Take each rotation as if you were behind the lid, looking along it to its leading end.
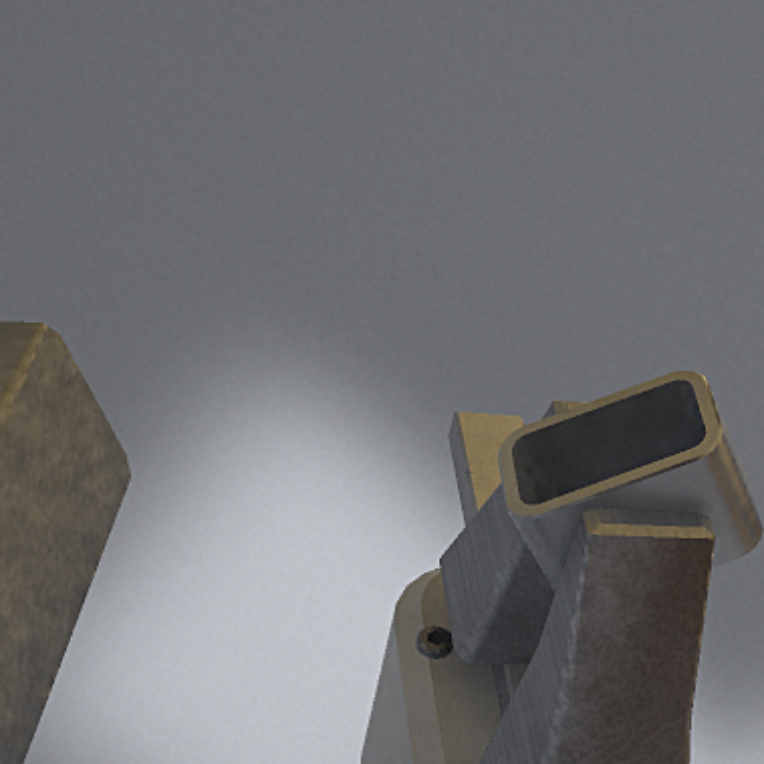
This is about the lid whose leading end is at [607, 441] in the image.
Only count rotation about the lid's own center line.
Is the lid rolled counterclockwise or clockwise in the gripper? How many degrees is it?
2.3 degrees counterclockwise
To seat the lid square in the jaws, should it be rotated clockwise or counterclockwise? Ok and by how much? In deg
2.3 degrees clockwise
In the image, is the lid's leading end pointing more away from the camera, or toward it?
toward
